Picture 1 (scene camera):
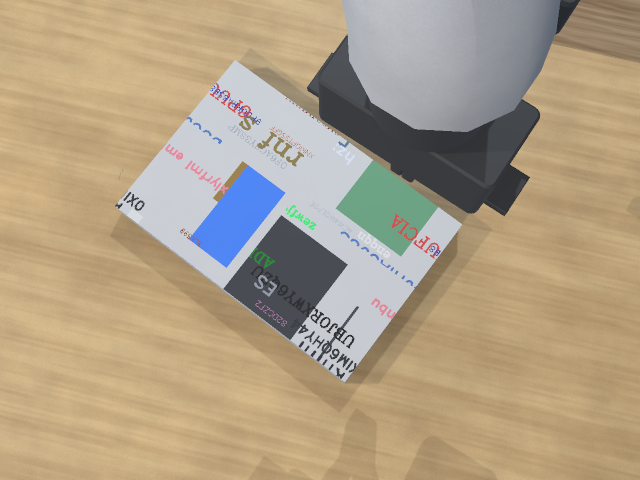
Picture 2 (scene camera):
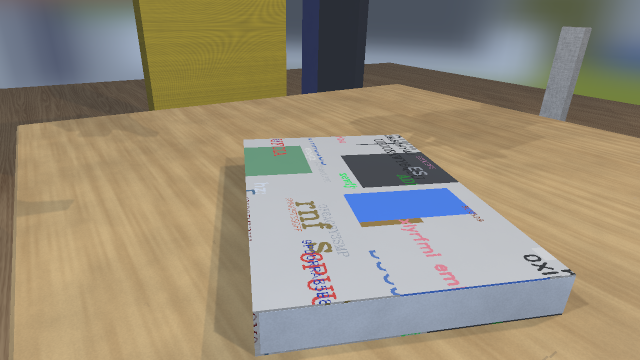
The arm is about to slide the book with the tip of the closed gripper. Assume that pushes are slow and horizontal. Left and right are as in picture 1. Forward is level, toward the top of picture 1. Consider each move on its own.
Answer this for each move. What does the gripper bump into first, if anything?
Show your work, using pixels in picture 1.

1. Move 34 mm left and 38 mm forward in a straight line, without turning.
Path of the gripper's tip: (405, 168) to (344, 102)
Height above the table: 148 mm to 148 mm
Nothing is in the way.
Answer: Nothing

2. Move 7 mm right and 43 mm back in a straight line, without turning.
Path of the gripper's tip: (405, 168) to (421, 244)
Height above the table: 148 mm to 148 mm
Nothing is in the way.
Answer: Nothing

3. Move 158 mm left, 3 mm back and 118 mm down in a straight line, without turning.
Path of the gripper's tip: (405, 168) to (158, 220)
Height above the table: 148 mm to 31 mm
Nothing is in the way.
Answer: Nothing
